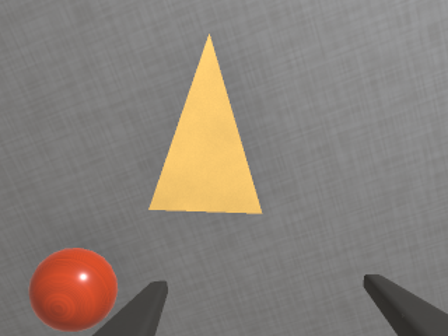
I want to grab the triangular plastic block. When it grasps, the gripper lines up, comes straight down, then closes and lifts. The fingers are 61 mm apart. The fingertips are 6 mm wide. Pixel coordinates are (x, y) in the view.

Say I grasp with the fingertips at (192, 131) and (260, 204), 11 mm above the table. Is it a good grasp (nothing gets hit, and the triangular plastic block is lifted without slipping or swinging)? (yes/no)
no
